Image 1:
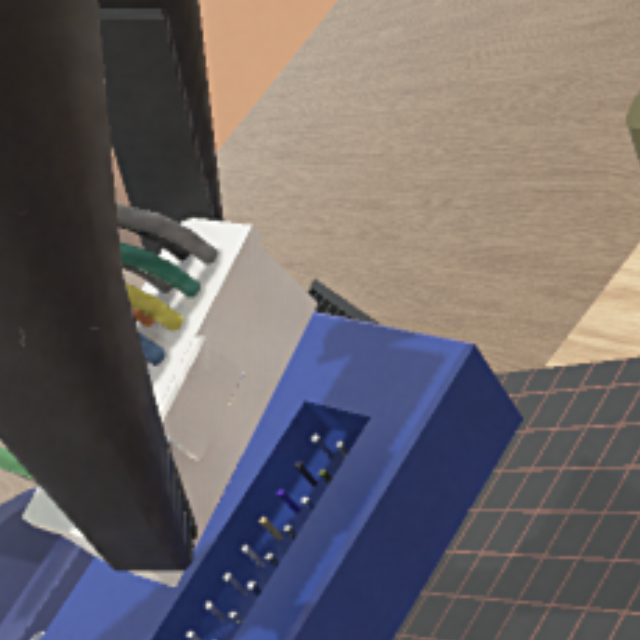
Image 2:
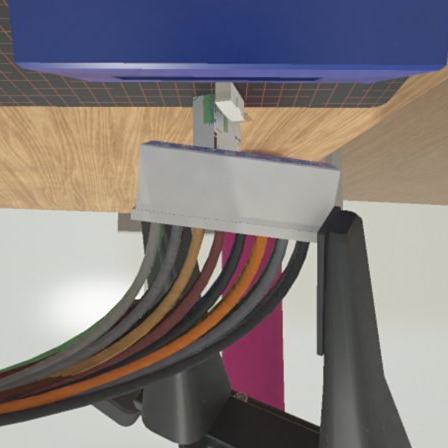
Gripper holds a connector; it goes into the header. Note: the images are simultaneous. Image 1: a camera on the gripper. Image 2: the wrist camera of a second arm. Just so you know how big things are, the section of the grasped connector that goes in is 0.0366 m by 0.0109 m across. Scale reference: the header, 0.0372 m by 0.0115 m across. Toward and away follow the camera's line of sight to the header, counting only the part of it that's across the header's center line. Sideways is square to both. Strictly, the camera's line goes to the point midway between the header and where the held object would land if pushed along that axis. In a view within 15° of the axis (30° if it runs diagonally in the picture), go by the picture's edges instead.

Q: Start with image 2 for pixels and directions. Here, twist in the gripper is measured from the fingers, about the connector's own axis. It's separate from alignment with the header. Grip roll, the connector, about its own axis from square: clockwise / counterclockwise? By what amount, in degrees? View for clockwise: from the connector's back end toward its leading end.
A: Clockwise, 27 deg

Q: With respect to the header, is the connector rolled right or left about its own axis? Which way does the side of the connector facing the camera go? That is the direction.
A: Left

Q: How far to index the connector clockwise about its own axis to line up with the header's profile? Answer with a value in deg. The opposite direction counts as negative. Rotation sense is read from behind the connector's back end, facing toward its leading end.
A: +2

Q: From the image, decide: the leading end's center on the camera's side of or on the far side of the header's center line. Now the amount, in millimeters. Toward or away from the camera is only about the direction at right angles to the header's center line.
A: Camera's side, 0.2 mm

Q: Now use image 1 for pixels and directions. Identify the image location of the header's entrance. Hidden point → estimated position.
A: (259,531)

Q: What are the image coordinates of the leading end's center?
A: (216,435)

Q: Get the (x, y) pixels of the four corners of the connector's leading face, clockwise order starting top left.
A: (252,294), (319,304), (177,588), (113,567)

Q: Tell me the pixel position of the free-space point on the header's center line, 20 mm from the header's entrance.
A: (165,433)

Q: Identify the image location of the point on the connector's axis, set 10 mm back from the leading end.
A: (161,391)

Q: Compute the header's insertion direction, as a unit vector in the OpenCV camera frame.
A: [0.41, 0.48, 0.78]

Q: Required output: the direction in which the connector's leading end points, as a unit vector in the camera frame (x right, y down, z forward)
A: [0.46, 0.37, 0.80]

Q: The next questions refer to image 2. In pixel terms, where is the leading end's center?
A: (241,154)

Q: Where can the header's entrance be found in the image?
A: (218,78)

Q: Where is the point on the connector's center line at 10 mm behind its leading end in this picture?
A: (234,205)

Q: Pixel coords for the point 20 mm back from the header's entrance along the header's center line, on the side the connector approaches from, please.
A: (218,187)

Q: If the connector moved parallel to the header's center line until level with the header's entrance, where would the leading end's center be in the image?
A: (241,78)

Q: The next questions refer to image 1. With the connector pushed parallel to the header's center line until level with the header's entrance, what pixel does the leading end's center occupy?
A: (277,501)

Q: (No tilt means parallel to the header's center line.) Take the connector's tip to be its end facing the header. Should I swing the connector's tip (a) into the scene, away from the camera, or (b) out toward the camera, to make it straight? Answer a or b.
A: b

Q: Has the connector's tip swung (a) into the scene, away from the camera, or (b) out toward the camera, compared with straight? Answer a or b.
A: a

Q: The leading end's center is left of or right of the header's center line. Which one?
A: Right

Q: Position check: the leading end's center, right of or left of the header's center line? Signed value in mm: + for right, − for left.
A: +4.0
